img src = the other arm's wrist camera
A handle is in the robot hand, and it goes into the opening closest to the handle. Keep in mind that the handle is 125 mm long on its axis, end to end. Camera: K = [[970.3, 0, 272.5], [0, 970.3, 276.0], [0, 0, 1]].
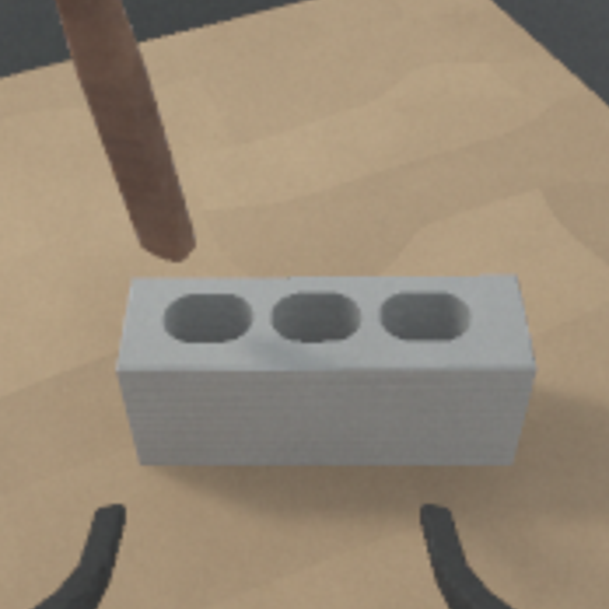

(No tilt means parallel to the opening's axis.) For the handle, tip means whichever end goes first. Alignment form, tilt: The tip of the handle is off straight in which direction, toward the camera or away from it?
The tip is off straight by 6° away from the camera.
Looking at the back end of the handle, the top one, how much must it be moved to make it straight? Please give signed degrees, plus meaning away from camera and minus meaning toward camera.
+6°
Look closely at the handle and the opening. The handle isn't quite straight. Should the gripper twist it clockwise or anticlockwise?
anticlockwise
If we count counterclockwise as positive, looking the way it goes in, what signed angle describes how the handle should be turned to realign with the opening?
21°
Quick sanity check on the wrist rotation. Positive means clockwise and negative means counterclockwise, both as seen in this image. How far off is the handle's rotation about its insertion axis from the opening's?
21°
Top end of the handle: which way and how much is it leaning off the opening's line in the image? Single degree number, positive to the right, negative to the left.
-6°
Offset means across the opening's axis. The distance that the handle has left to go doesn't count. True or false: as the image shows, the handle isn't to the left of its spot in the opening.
False
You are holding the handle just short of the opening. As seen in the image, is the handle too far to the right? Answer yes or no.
No
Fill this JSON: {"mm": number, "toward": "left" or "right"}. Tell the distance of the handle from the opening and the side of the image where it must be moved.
{"mm": 5.8, "toward": "right"}
